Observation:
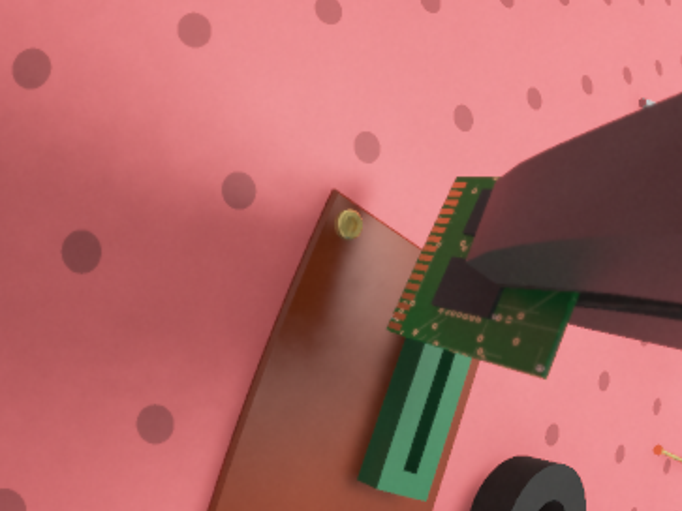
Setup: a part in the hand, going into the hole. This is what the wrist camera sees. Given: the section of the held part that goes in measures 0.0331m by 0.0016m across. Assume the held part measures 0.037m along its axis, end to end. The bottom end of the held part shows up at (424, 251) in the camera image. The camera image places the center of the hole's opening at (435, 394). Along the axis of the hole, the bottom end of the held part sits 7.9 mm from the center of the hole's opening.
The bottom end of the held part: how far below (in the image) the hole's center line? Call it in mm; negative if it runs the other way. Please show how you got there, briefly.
Leading end at (424, 251), hole at (435, 394)
Gap along the axis ≈ 7.9 mm
Pushed straight in, it lands at (398, 253)
Its miss has a component of 138.0 px up in the image
Scale that way ≈ 4.82 px/mm
Offset = 138.0 / 4.82 = 28.6 mm
Answer: -28.6
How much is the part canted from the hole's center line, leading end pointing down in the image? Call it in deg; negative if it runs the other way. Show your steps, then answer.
Leading end at (424, 251)
10 mm back along its center line: (459, 256)
If it were straight, that would be at (460, 249)
The difference has a component of 7.0 px down in the image
At about 5.55 px/mm, that's 7.0 / 5.55 = 1.3 mm
Its rear end leans asin(1.3 / 10) = 7° that way, so its leading end points up in the image
Answer: -7
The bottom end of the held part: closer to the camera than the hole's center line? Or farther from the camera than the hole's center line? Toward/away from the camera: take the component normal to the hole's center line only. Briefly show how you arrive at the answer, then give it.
Leading end at (424, 251), hole at (435, 394)
Gap along the axis ≈ 7.9 mm
Pushed straight in, it lands at (398, 253)
Its miss has a component of 49.0 px closer to the camera
Scale that way ≈ 3.69 px/mm
Offset = 49.0 / 3.69 = 13.3 mm
Answer: Closer
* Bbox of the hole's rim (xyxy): [403, 315, 465, 474]
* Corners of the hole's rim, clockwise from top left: (454, 315), (465, 322), (416, 474), (403, 470)
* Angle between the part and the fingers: 5°
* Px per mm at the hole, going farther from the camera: 3.5
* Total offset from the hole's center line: 31.5 mm
